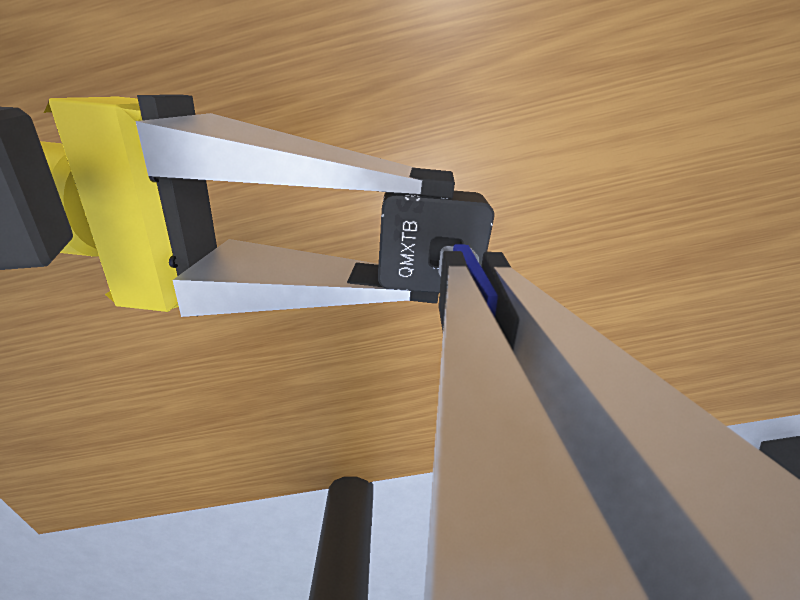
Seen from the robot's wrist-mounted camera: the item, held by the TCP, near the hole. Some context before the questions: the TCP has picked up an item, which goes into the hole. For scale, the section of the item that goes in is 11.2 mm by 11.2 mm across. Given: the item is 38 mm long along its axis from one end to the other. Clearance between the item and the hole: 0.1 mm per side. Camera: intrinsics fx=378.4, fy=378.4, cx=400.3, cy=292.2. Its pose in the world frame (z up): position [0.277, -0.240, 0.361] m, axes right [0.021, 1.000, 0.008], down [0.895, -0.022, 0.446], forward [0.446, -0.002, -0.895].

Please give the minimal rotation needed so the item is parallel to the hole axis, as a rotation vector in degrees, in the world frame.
[7, 5, 0]
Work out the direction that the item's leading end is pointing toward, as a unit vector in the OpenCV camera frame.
[-0.11, -0.40, 0.91]
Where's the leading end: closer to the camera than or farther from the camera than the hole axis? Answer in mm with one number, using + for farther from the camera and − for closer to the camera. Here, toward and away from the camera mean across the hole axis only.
-0.5
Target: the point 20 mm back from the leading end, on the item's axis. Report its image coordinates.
(471, 282)
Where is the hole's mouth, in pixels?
(445, 253)
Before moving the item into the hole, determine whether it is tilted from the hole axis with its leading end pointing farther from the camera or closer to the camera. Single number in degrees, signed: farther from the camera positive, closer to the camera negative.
3
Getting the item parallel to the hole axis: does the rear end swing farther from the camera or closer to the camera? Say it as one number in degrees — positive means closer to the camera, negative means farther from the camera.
-3
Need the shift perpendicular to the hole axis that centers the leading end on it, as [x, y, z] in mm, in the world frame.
[1.1, -2.2, -0.1]
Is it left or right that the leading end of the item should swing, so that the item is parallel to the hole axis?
Right
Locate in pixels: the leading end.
(454, 261)
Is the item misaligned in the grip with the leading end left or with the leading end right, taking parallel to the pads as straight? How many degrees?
7° left
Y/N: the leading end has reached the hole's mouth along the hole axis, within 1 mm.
No
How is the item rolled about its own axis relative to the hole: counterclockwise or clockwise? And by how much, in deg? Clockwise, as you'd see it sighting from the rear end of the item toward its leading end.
1° counterclockwise
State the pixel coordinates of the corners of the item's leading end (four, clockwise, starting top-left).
(441, 246), (471, 247), (467, 275), (438, 275)
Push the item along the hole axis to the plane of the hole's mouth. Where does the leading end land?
(451, 250)
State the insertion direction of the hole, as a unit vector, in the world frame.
[-0.04, 0.01, -1.00]
